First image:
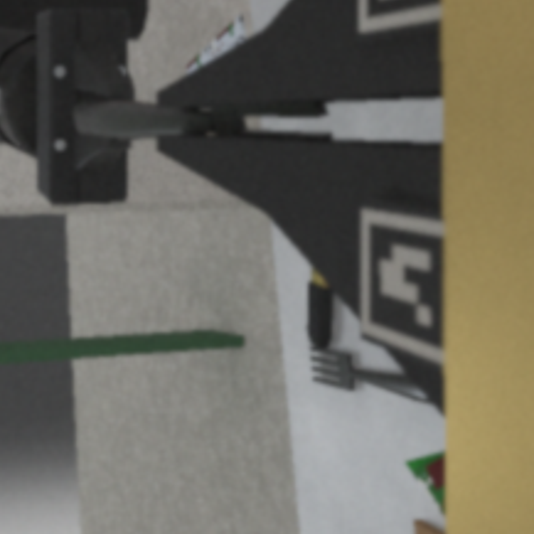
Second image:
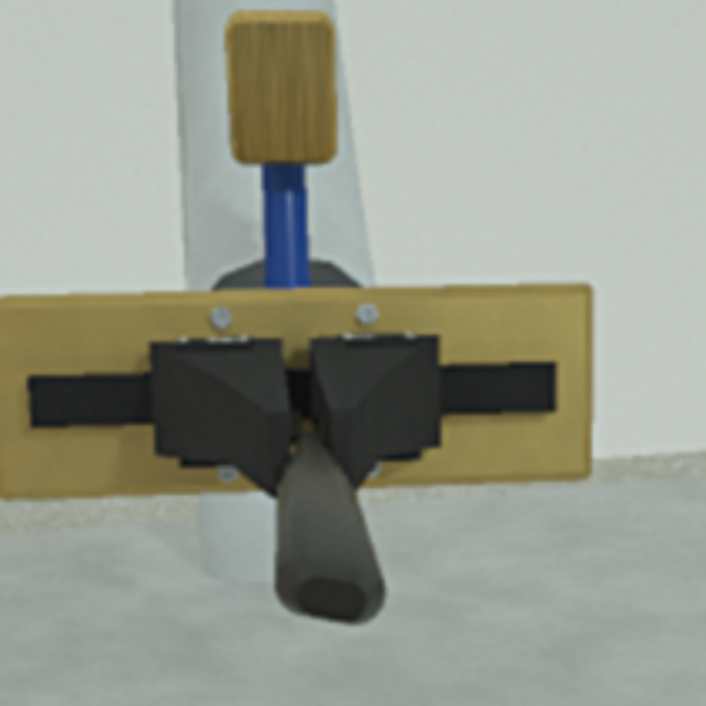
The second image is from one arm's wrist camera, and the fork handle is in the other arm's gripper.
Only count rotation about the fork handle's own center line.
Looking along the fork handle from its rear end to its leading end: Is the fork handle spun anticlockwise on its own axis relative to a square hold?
Yes

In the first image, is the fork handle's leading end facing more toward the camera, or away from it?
Away
